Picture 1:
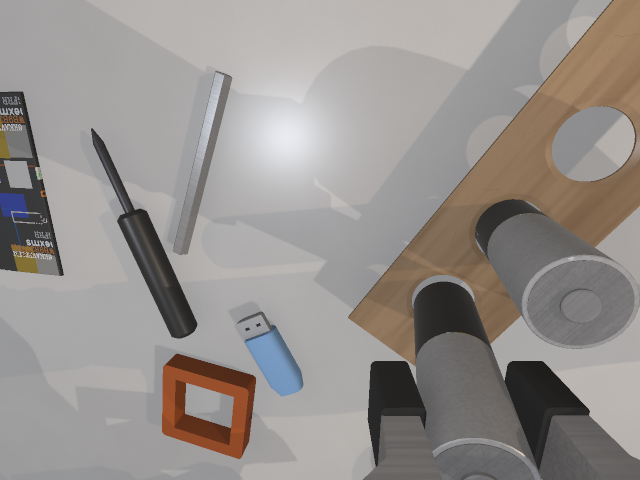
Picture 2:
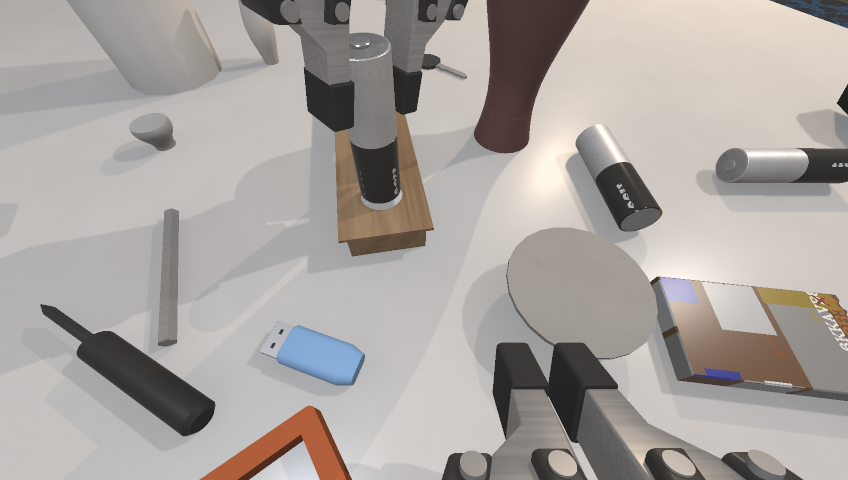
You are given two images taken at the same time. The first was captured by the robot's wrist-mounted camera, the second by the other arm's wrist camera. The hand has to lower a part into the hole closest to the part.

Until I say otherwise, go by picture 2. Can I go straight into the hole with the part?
Yes. It's lined up and straight, so push it straight in.
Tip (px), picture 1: (443, 308)
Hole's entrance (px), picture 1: (443, 303)
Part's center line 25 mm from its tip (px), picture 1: (451, 347)
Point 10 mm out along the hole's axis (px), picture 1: (445, 317)
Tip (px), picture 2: (380, 189)
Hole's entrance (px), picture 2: (381, 193)
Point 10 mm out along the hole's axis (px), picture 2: (379, 179)
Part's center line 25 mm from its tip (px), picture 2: (375, 150)
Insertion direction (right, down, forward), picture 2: [-0.01, 0.58, 0.82]
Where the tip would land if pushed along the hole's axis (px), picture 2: (381, 193)
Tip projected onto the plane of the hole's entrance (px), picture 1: (442, 304)
